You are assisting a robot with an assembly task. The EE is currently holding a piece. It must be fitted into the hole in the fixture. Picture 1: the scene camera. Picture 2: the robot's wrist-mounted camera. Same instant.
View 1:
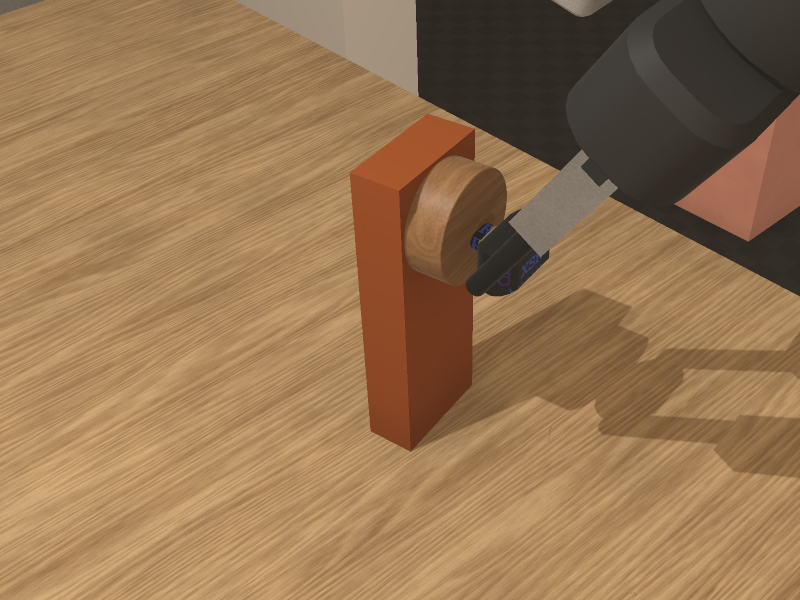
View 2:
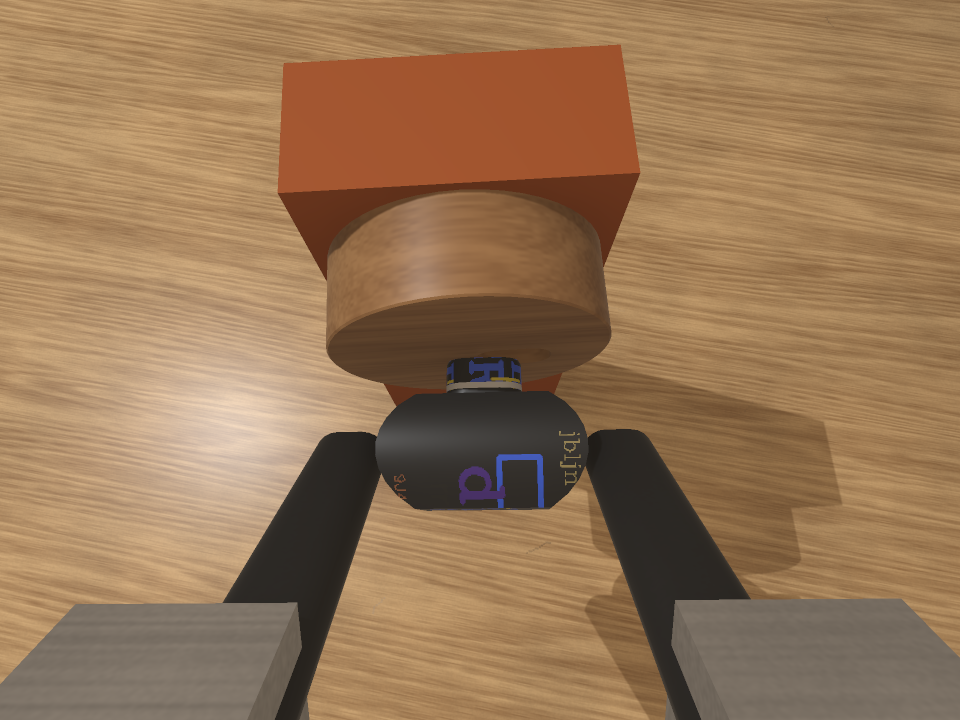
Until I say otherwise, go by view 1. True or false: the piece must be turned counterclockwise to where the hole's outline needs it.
False
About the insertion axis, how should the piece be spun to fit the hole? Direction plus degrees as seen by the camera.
CW 4°
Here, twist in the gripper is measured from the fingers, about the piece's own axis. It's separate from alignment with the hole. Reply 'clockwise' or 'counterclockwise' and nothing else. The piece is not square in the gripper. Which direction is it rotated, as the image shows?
counterclockwise
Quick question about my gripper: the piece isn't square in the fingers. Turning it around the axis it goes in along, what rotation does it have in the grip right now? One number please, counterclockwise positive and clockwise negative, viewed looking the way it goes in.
4°
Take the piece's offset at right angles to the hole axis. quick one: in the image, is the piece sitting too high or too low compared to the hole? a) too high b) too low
b
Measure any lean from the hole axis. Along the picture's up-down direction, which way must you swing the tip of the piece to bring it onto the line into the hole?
Downward
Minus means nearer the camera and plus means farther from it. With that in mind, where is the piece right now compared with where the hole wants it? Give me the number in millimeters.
-4.0 mm
